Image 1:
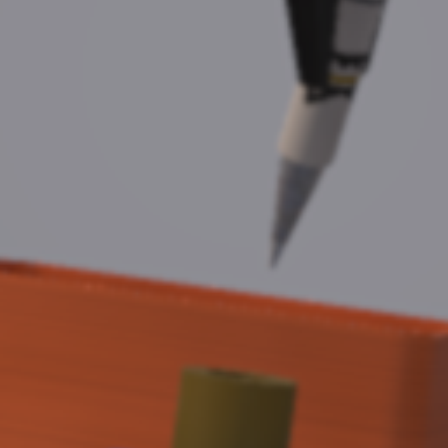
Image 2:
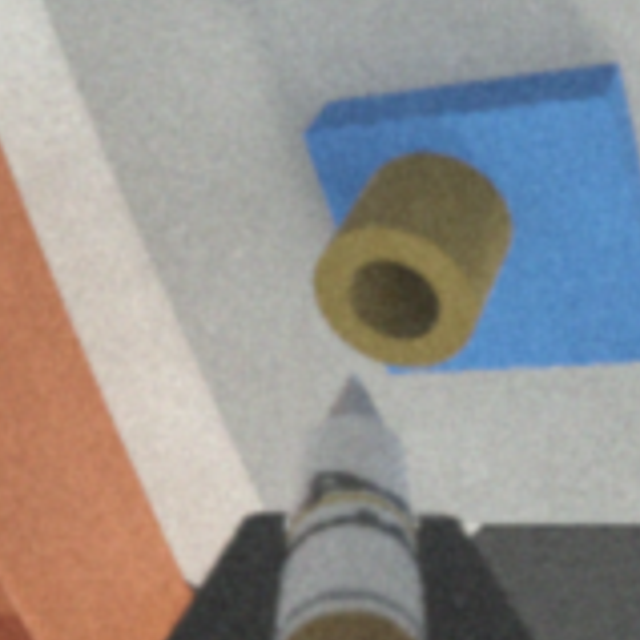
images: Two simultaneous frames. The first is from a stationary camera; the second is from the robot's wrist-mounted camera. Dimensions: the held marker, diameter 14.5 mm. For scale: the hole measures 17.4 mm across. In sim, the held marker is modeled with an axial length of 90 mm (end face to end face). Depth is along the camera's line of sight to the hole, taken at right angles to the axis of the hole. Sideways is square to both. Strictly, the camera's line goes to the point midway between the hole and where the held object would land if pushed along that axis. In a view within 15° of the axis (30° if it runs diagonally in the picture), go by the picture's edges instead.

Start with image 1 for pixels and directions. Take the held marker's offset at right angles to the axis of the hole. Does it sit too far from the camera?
No.
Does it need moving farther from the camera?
Yes.
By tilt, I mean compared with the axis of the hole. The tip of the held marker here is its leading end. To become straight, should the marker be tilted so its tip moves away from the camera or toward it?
It should be tilted so its tip moves toward the camera.
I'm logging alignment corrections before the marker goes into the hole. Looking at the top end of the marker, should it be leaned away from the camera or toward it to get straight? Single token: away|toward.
away
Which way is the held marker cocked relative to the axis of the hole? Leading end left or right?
Left
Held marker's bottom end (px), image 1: [270, 267]
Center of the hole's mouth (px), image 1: [239, 375]
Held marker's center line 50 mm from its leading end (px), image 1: [323, 95]
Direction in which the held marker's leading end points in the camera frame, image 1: [-0.26, 0.89, 0.38]
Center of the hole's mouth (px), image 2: [393, 300]
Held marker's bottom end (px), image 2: [353, 376]
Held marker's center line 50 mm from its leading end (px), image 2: [351, 522]
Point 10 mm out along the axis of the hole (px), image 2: [375, 334]
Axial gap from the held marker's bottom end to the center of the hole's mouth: 29 mm
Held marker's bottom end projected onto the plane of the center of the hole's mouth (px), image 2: [409, 273]
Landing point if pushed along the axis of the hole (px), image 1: [256, 379]
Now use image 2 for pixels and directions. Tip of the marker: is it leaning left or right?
Left.
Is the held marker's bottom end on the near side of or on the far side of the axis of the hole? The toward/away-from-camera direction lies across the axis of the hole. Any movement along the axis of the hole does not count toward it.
Near side
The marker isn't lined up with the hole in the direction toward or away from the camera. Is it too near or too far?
Too near
